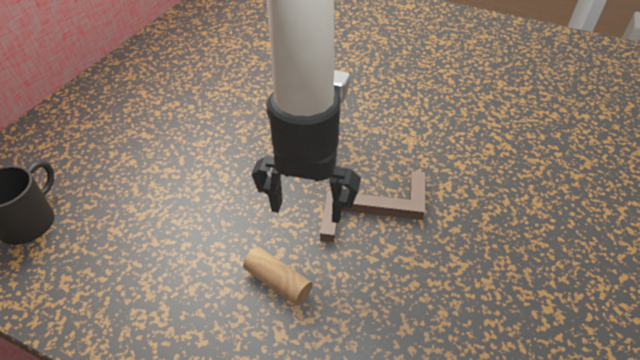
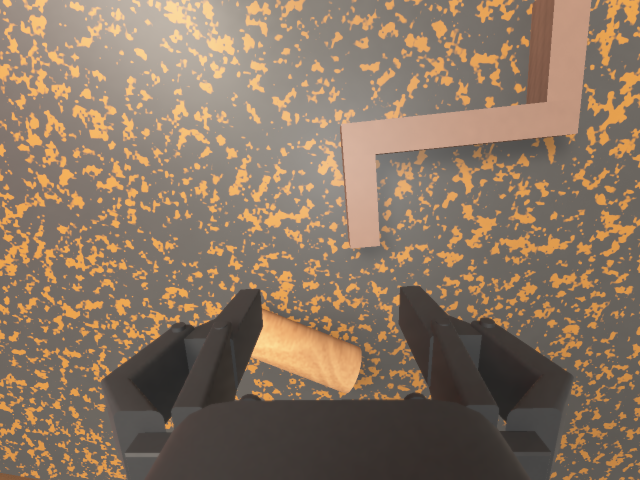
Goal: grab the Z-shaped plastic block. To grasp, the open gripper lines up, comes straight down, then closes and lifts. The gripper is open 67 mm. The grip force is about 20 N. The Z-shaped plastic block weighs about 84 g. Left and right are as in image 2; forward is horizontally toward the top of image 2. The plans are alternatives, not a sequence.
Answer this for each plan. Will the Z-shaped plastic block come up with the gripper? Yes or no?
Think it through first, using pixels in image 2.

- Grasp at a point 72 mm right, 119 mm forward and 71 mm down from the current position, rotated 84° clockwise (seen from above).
Open fingertips: (445, 18) and (448, 136)
Their height above the table: 5 mm
Way in: a finger hits the Z-shaped plastic block at (473, 144).
Answer: No

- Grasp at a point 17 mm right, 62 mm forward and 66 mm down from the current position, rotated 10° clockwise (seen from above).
Open fingertips: (305, 167) and (406, 182)
Their height above the table: 10 mm
Way in: clear.
The fingers overlap it by 8 mm from their tips.
Width at the pads: 24 mm
Once gripped, the pads press on it head-on.
Weight: about 84 g
Center of mass: (452, 130), 65 mm horizontally from the middle of where it's gripped
The pads can hold that.
Answer: Yes
